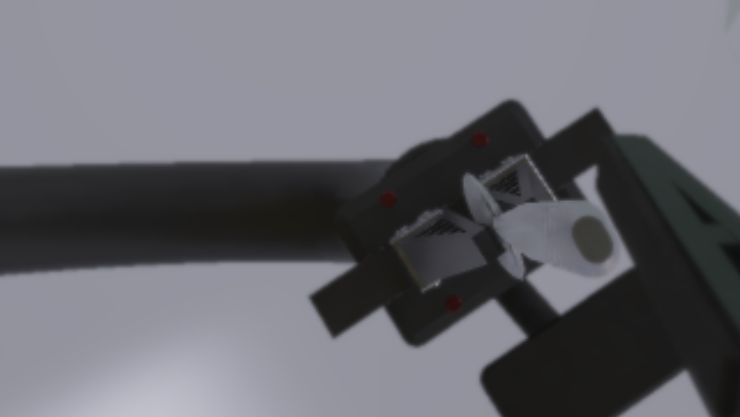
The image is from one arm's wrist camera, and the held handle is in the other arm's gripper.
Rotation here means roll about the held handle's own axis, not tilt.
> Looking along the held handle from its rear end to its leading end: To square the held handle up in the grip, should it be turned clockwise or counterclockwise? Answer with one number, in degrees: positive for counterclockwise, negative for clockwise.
-5.7
